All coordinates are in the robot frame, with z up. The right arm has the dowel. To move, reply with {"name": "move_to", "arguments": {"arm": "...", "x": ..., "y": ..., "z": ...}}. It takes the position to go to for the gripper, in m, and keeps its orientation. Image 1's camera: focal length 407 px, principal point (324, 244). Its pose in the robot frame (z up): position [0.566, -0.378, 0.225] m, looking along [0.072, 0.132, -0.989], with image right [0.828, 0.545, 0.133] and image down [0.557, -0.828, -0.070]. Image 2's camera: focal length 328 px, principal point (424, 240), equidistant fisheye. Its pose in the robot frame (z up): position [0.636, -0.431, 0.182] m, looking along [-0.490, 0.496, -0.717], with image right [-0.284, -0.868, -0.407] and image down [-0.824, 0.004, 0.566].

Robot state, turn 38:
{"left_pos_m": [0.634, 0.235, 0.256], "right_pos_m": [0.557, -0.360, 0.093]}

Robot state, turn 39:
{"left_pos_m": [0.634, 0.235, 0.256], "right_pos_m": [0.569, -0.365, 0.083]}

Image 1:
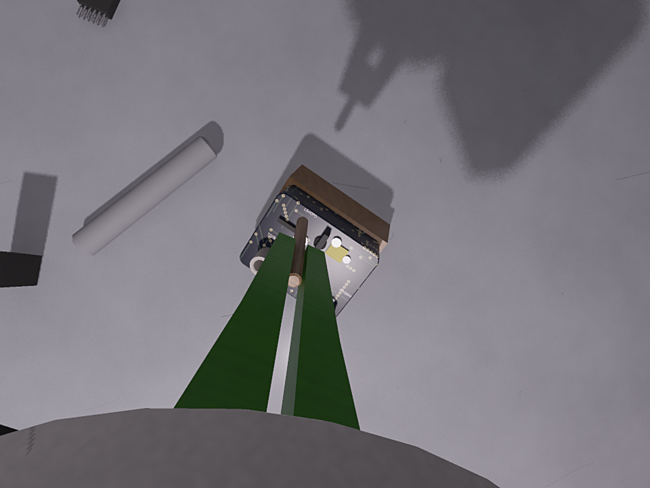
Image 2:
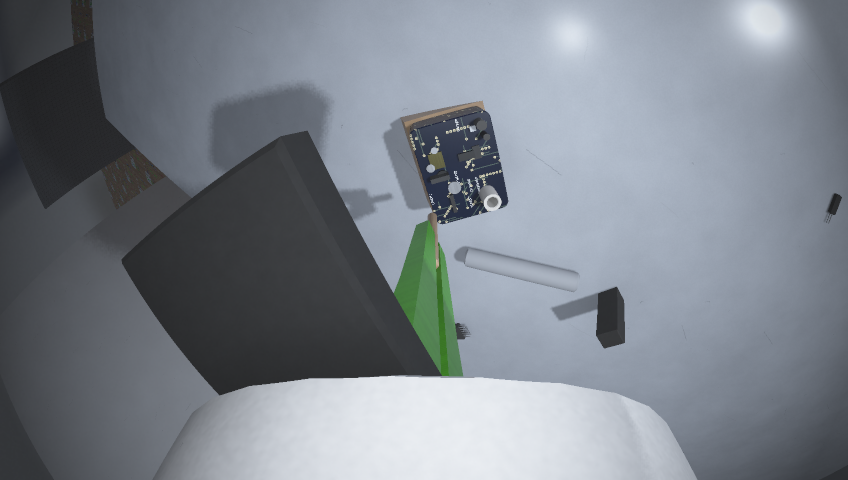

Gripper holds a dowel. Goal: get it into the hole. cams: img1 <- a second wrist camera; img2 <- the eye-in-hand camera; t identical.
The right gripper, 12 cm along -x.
{"name": "move_to", "arguments": {"arm": "right", "x": 0.449, "y": -0.365, "z": 0.083}}
